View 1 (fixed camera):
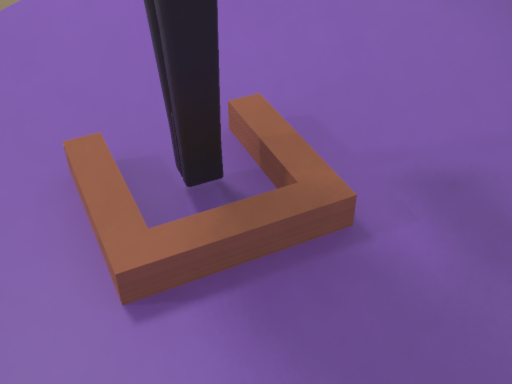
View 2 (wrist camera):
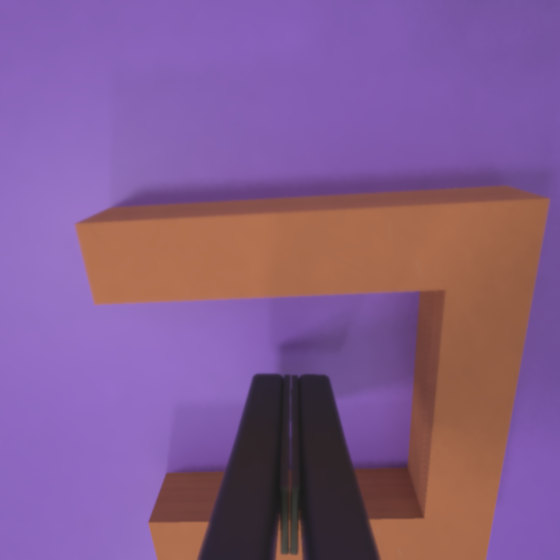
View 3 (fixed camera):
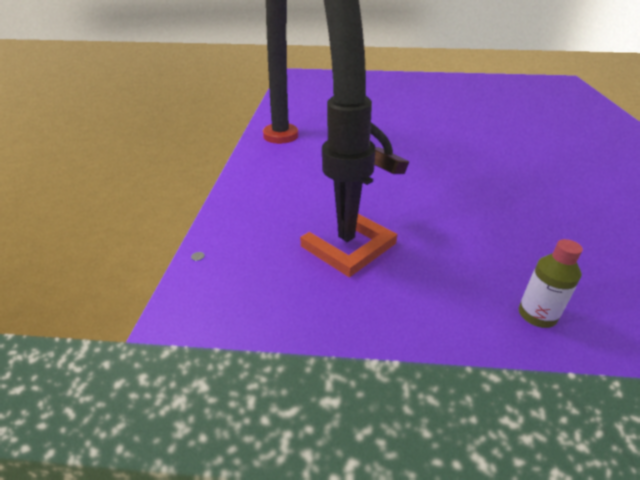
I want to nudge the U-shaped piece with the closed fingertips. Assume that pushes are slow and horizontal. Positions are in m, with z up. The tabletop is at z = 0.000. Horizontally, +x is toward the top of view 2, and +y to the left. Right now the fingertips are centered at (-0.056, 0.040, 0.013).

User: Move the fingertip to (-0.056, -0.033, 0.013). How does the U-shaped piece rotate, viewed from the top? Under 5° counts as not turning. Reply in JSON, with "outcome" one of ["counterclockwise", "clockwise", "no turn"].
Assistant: {"outcome": "no turn"}
